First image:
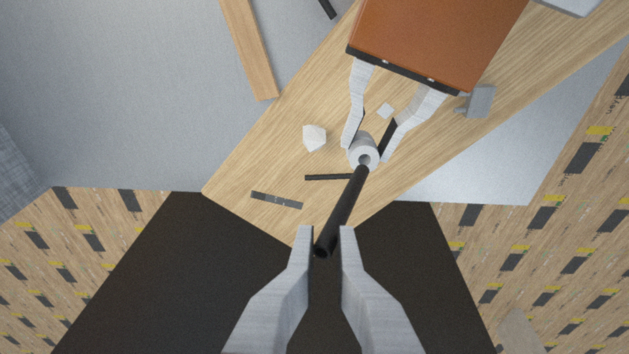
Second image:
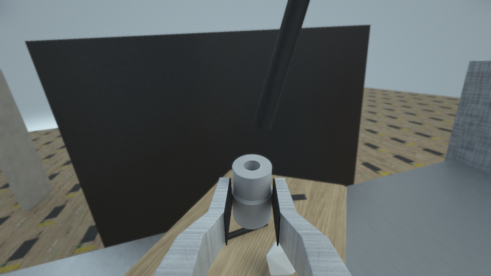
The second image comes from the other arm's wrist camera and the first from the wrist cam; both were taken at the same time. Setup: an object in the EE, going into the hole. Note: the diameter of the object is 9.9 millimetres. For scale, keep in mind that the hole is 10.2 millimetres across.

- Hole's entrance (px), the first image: (364, 159)
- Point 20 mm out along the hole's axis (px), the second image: (251, 136)
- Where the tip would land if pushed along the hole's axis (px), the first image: (358, 157)
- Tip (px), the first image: (362, 170)
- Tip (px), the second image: (261, 126)
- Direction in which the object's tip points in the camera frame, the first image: [0.37, -0.50, 0.78]
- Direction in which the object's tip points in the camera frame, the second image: [-0.26, 0.93, 0.28]
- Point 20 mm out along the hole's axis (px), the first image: (367, 169)
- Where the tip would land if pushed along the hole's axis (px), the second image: (260, 165)
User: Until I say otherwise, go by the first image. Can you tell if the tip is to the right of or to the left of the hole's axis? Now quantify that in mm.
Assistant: Left, 4 mm
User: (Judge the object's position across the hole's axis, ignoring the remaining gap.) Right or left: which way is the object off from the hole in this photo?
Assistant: It's off to the left.
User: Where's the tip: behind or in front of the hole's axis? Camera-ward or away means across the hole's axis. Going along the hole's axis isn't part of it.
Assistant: In front
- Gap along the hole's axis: 26 mm
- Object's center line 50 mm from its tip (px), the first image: (341, 212)
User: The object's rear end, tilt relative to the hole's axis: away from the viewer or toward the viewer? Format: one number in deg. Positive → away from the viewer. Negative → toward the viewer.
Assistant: 0.6
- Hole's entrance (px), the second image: (251, 165)
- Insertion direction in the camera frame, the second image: [0.02, 0.86, 0.50]
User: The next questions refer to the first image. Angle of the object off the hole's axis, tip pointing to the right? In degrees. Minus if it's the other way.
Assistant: 20.9
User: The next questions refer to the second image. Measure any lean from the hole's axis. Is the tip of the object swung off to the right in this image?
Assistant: No.
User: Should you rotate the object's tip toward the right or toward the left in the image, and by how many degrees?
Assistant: Toward the right, 15.2°
